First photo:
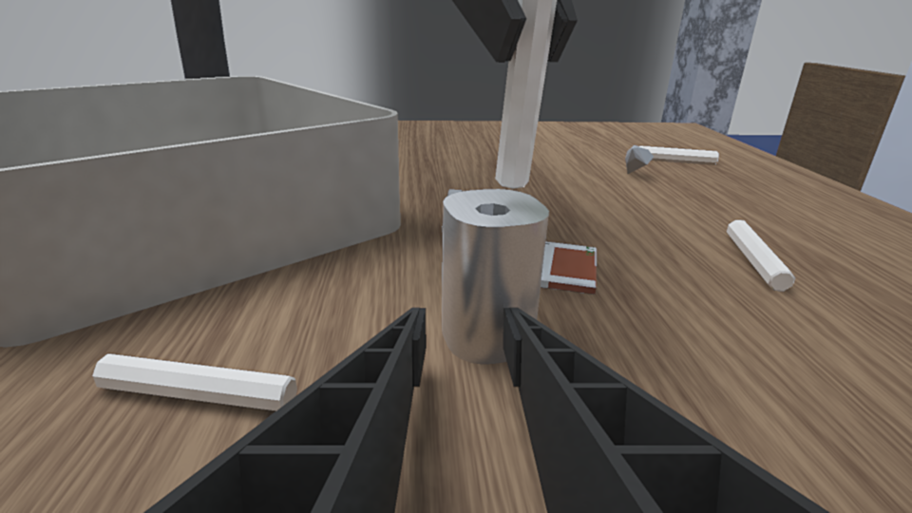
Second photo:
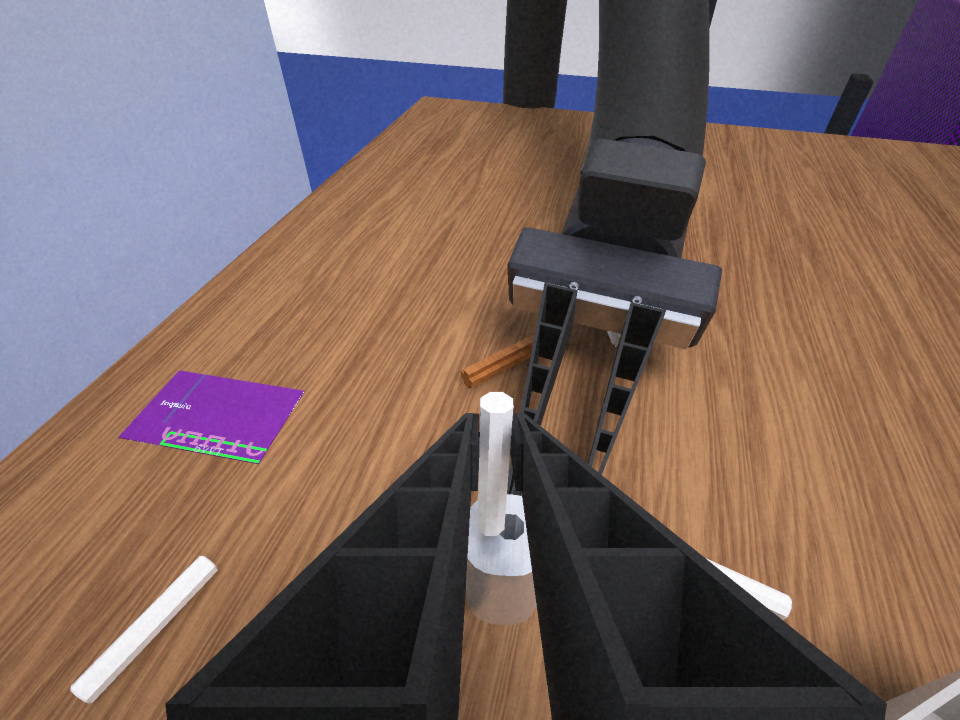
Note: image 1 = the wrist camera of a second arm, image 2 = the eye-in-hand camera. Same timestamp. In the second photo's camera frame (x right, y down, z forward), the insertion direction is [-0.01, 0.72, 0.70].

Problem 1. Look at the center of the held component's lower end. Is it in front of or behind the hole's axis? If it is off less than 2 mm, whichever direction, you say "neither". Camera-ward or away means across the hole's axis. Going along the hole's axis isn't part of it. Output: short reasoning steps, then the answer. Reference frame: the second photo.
The second photo: tip at (490, 525), hole at (510, 526)
The first photo: tip at (511, 182), hole at (492, 209)
Let g be the gap along the axis, d the offset away from the second photo's camera, and s the offset to the right in the second photo
s ≈ -7.4 mm
In the second photo it looks -0.4 mm out along the axis: 0.47 g + 0.88 d + 0.03 s = -0.4
In the first photo it looks 9.0 mm out along the axis: 0.94 g - 0.33 d - 0.12 s = 9.0
Solving: g = 7.2 mm, d = -4.1 mm
Answer: in front
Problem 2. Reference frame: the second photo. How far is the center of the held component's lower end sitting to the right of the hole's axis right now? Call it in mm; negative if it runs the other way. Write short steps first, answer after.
Tip at (490, 525), hole at (510, 526)
Gap along the axis ≈ 7.2 mm
Pushed straight in, it lands at (490, 535)
Its miss has a component of 19.5 px to the left
Scale that way ≈ 2.65 px/mm
Offset = 19.5 / 2.65 = 7.4 mm
Answer: -7.4
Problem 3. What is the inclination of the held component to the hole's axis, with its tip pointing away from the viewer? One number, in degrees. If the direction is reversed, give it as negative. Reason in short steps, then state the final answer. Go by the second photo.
Tip at (490, 525)
50 mm back along its center line: (495, 423)
If it were straight, that would be at (492, 442)
The difference has a component of 21.3 px away from the viewer
At about 2.64 px/mm, that's 21.3 / 2.64 = 8.1 mm
Its top leans asin(8.1 / 50) = 9° that way, so its tip points toward the viewer
Answer: -9
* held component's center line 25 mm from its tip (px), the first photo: (522, 104)
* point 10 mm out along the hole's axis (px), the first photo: (494, 178)
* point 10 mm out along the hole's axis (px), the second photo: (511, 513)
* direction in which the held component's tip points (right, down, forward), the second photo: [-0.03, 0.82, 0.57]
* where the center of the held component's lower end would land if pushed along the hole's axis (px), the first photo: (510, 203)
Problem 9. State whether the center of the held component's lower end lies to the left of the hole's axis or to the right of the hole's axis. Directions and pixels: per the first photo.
right
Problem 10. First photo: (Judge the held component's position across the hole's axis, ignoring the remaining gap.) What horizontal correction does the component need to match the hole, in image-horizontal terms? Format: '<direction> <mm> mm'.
left 5.4 mm
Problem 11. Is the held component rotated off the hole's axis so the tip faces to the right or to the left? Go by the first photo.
left
